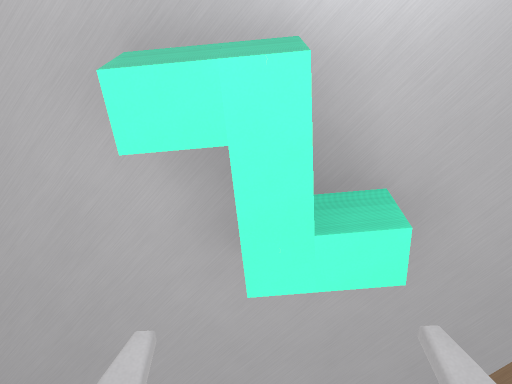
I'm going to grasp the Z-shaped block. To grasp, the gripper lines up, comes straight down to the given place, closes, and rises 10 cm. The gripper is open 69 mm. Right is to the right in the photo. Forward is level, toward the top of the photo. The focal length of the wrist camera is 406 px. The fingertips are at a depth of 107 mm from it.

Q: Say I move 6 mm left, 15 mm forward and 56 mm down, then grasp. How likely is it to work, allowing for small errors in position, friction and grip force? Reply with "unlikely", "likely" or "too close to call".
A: too close to call

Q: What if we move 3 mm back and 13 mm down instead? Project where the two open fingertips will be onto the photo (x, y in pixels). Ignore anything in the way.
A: [165, 306] and [399, 302]

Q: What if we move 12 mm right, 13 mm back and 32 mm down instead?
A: [212, 290] and [410, 287]

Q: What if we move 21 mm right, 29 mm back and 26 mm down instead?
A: [239, 336] and [433, 333]

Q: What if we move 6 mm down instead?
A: [160, 319] and [410, 315]
